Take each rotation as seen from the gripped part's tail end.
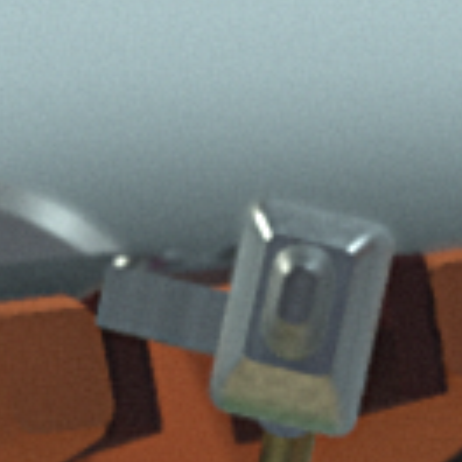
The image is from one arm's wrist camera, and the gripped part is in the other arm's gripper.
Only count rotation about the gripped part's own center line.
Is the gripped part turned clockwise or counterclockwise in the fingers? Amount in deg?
22° counterclockwise
